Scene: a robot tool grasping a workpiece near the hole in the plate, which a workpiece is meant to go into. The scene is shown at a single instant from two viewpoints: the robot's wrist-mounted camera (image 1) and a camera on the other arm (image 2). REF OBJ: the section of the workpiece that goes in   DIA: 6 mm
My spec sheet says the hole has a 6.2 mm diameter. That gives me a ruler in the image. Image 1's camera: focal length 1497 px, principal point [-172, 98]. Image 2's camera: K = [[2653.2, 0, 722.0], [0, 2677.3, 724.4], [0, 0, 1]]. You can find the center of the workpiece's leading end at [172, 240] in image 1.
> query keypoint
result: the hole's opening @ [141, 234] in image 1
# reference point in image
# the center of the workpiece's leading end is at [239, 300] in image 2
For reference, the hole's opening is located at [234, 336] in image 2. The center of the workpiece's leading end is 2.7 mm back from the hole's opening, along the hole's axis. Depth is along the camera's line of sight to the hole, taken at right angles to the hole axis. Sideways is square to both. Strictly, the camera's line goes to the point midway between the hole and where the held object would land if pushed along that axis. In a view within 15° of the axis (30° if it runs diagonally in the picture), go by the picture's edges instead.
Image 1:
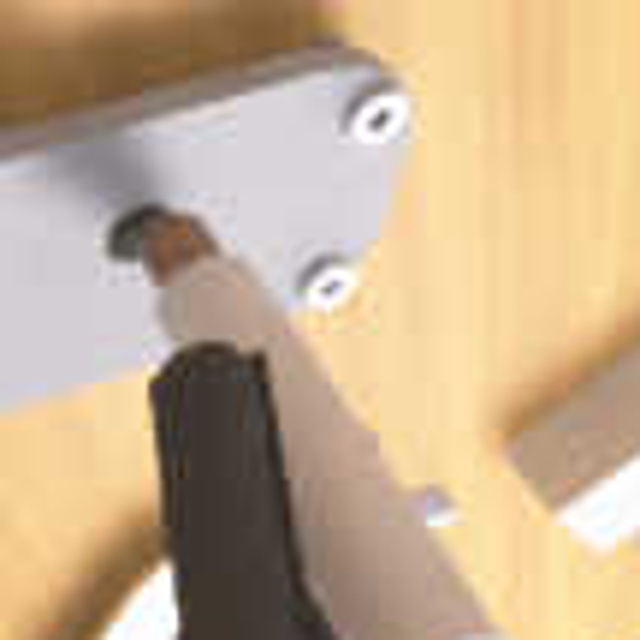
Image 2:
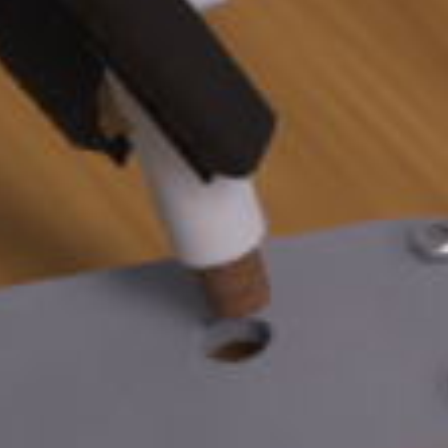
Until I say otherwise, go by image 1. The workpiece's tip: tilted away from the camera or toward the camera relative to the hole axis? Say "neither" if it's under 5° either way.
Away

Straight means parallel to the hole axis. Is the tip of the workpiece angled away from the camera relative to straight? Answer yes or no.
yes

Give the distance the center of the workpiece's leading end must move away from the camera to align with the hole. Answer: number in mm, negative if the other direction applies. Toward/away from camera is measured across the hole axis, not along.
0.8

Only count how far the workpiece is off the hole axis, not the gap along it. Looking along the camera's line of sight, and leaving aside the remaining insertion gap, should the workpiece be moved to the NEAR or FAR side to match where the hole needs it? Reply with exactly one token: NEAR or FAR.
FAR
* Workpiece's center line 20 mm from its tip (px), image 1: [287, 426]
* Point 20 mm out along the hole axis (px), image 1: [275, 423]
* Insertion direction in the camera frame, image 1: [-0.34, -0.62, 0.71]
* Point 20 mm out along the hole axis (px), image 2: [196, 149]
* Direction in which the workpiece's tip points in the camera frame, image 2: [0.16, 0.70, 0.70]
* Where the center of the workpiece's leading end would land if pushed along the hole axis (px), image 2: [244, 324]
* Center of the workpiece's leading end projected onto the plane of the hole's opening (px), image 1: [155, 217]
